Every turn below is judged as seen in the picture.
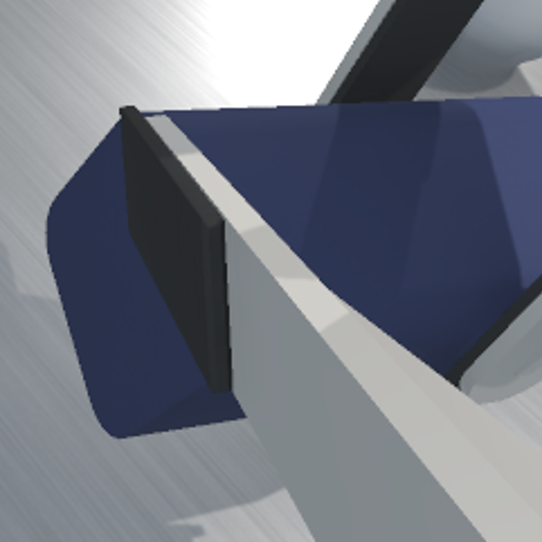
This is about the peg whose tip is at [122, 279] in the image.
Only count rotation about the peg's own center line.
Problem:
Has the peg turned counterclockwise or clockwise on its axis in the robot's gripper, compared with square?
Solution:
Clockwise

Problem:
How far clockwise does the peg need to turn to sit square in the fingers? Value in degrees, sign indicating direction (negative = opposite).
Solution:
-15
